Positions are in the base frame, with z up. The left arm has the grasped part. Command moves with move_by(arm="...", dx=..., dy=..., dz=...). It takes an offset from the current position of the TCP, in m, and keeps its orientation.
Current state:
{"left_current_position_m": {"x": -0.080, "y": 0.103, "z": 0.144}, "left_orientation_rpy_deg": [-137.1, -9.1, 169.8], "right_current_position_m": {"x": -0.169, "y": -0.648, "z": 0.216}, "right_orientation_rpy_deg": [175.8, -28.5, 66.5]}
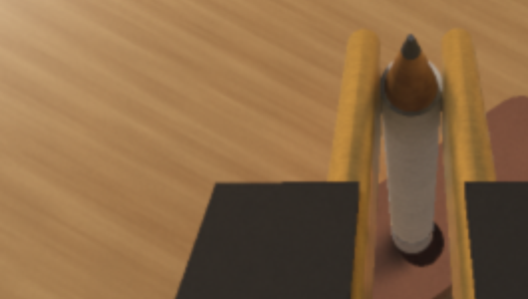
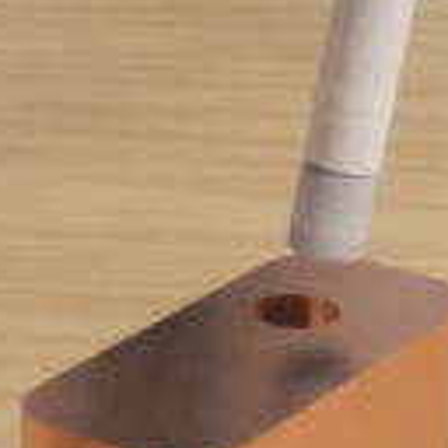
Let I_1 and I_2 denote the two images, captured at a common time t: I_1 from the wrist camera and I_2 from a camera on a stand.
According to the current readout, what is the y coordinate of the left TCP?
0.103
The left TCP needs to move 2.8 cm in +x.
move_by(arm="left", dx=0.028, dy=0.000, dz=0.000)
